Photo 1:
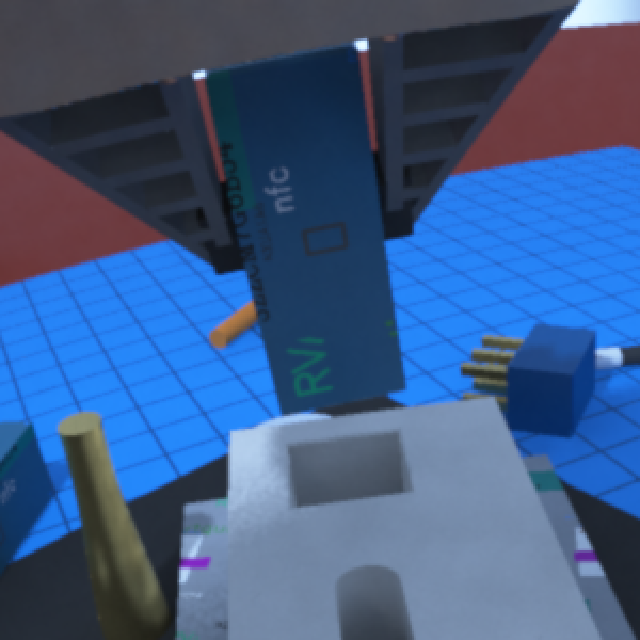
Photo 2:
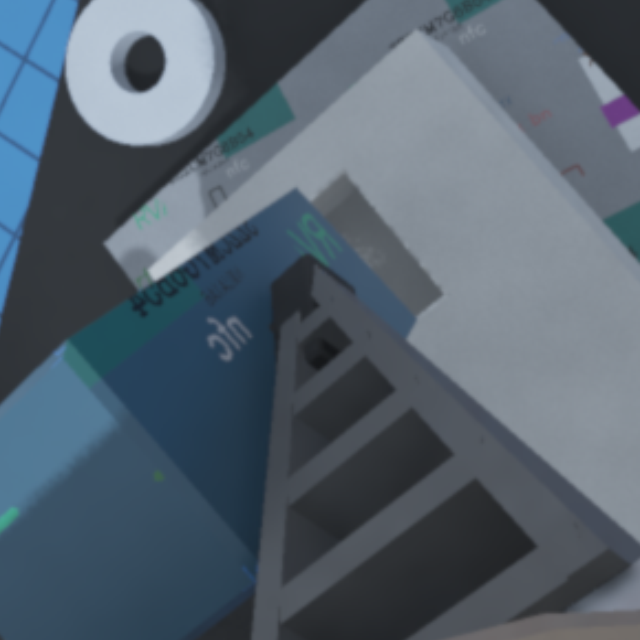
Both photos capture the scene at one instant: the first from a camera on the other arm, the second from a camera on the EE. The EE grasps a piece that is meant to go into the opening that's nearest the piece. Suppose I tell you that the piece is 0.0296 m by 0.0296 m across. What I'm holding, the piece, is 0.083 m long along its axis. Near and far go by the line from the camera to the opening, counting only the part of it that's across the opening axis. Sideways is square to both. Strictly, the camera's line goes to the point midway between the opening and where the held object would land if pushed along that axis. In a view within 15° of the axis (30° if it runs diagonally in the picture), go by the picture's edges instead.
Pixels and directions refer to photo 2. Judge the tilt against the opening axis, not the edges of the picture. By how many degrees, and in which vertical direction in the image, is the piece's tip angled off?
9.1° up

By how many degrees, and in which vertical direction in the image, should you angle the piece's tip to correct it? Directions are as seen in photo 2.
9.1° down

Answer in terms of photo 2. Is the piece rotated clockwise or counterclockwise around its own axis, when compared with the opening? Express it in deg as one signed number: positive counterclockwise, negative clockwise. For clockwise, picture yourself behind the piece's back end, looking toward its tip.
1.5

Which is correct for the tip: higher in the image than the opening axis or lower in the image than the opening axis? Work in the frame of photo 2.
Lower
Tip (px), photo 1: (337, 370)
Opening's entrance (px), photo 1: (347, 466)
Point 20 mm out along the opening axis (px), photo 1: (339, 397)
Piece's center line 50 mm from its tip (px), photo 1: (301, 184)
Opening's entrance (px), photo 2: (335, 280)
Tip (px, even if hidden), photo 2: (297, 305)
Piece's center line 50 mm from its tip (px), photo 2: (190, 416)
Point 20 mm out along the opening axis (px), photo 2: (304, 292)
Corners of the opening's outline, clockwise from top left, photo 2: (233, 267), (343, 172), (443, 294), (326, 389)
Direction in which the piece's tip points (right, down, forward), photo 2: [0.33, -0.15, 0.93]
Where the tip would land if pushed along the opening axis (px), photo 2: (341, 286)
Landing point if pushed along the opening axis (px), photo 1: (349, 469)

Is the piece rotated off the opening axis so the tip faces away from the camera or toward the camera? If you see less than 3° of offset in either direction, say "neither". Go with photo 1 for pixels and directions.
Away

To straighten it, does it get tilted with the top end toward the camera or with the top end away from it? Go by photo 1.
Top away
